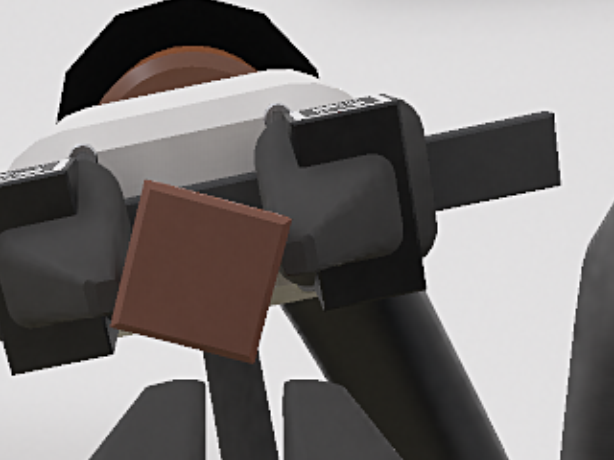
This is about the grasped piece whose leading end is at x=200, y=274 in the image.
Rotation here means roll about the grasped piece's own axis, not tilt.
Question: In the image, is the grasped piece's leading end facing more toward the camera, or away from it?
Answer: toward
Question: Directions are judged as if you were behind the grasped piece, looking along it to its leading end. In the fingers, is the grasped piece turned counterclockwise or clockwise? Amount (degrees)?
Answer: counterclockwise, 26 deg
